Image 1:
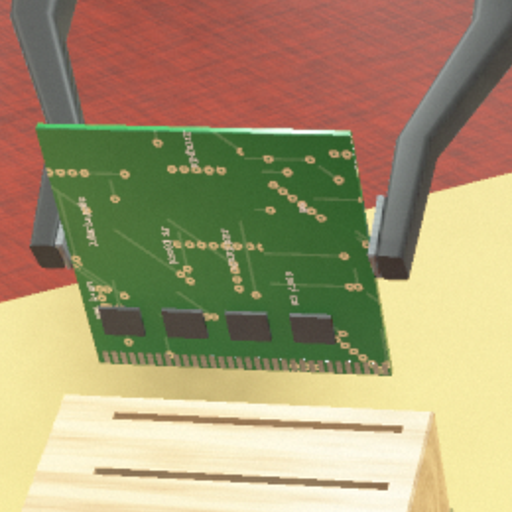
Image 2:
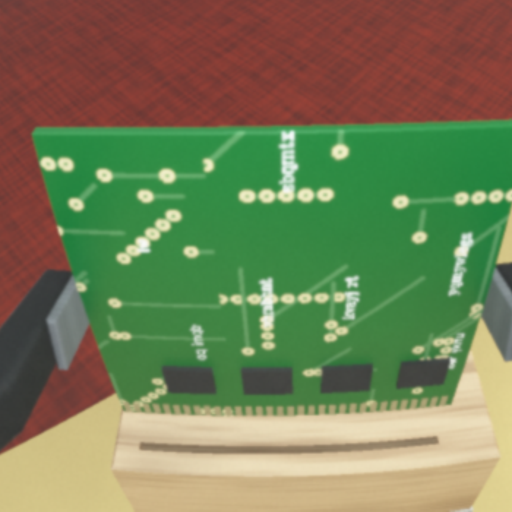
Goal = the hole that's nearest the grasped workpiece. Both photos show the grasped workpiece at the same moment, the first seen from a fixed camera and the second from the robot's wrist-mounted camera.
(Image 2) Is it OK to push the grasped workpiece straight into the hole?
Yes. It's lined up and straight, so guide it straight in.
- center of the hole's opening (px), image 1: [256, 422]
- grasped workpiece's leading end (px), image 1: [244, 367]
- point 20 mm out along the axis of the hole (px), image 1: [241, 357]
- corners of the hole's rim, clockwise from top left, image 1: [117, 412], [400, 425], [398, 432], [115, 419]
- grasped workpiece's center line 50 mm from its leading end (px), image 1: [205, 193]
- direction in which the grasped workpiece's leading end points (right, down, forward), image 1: [0.13, 0.73, 0.67]
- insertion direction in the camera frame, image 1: [0.13, 0.73, 0.67]
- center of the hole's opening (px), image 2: [289, 449]
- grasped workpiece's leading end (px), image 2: [287, 413]
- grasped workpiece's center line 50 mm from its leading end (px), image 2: [283, 230]
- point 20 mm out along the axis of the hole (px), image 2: [288, 404]
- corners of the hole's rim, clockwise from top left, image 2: [143, 442], [434, 436], [436, 444], [141, 450]
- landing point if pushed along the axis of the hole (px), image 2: [288, 450]
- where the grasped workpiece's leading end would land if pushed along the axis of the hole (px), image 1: [257, 422]
